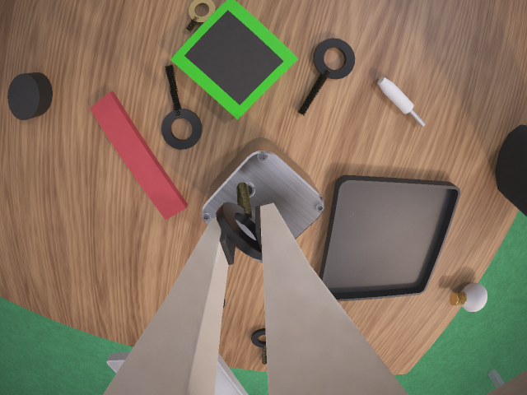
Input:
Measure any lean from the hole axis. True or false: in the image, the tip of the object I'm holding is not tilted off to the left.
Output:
False
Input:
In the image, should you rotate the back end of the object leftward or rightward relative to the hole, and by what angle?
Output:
Leftward, 3°
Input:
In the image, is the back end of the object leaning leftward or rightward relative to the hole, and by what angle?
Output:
Rightward, 3°
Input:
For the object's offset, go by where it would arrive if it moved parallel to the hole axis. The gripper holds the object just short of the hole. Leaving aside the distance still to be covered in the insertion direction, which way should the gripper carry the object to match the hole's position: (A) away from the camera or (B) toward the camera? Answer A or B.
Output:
A
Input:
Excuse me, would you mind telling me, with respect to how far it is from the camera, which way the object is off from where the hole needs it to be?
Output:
Too near the camera
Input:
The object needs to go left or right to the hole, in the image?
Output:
Right
